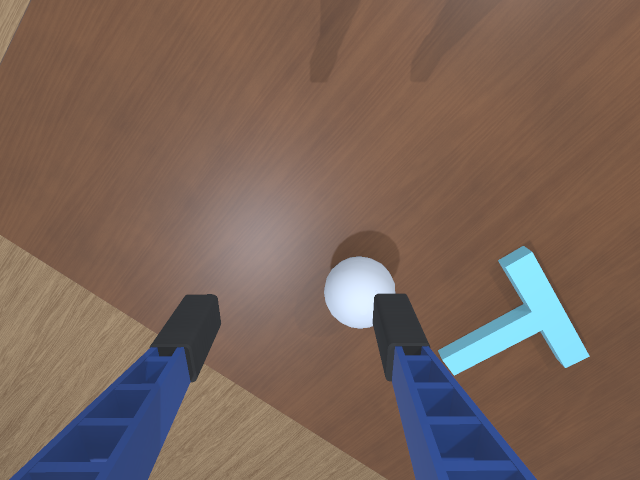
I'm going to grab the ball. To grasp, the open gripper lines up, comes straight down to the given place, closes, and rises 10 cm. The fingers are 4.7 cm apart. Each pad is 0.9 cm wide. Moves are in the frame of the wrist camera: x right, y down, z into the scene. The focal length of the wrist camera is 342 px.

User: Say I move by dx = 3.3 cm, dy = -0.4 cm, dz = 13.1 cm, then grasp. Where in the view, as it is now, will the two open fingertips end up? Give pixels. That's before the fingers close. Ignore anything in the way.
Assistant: [323, 265] and [391, 265]

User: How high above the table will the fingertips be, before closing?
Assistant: 3.4 cm

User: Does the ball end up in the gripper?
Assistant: No.
